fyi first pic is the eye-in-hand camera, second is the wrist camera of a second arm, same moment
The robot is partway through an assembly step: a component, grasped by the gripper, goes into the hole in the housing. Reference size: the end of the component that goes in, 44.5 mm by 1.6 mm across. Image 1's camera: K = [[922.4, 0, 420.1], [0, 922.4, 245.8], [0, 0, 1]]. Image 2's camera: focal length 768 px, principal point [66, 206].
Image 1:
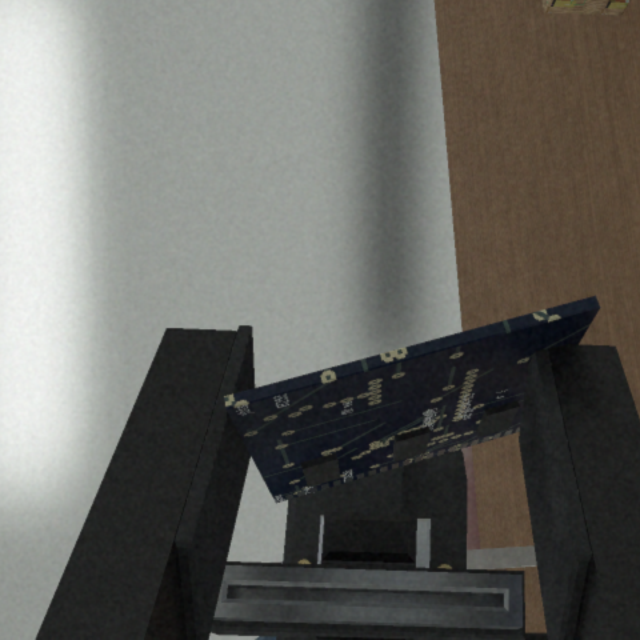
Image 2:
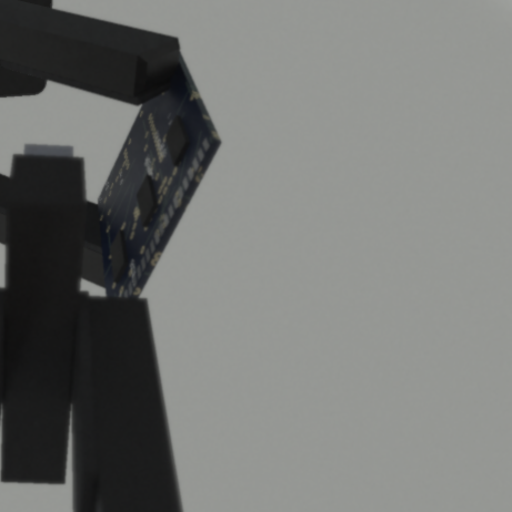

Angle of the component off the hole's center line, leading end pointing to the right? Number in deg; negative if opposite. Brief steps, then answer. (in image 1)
Leading end at [403, 461]
50 mm back along its center line: [415, 368]
If it were straight, that would be at [412, 367]
The difference has a component of 2.9 px to the right
At about 8.29 px/mm, that's 2.9 / 8.29 = 0.3 mm
Its back end leans asin(0.3 / 50) = 0° that way
=> 0
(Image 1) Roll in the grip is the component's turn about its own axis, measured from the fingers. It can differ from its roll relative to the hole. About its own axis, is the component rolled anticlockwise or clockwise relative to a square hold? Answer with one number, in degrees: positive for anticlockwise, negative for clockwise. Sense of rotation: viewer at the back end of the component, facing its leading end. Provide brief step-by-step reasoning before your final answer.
Across its leading end, its midline runs from [276, 498] to [525, 425]
Square in the fingers, that would run from [273, 456] to [532, 465]
So it's rolled about 18° anticlockwise
=> 18
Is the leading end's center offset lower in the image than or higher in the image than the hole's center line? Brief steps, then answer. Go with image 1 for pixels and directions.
Leading end at [403, 461], hole at [366, 595]
Gap along the axis ≈ 2.8 mm
Pushed straight in, it lands at [403, 464]
Its miss has a component of 130.7 px toward the top of the picture
Scale that way ≈ 6.19 px/mm
Offset = 130.7 / 6.19 = 21.1 mm
=> higher
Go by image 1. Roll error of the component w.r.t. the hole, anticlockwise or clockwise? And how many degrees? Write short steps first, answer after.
Across its leading end, its midline runs from [276, 498] to [525, 425]
Matched to the hole, that would run from [273, 456] to [532, 465]
So it's rolled about 18° anticlockwise
=> anticlockwise, 18°
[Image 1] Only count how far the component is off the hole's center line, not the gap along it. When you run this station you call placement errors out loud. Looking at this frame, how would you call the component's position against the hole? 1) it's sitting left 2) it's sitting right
2
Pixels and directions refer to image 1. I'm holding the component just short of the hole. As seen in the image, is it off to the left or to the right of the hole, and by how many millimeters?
To the right, 5.9 mm
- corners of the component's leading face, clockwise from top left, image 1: [275, 493], [523, 421], [526, 430], [277, 503]
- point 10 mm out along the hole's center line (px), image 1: [365, 589]
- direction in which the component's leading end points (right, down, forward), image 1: [-0.05, 0.43, 0.90]
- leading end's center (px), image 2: [161, 246]
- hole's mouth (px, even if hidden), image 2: [42, 274]
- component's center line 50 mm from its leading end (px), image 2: [137, 136]
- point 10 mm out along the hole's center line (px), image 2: [43, 245]
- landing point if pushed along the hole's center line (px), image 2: [163, 254]
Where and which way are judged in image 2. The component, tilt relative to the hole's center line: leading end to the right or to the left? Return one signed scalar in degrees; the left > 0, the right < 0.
0
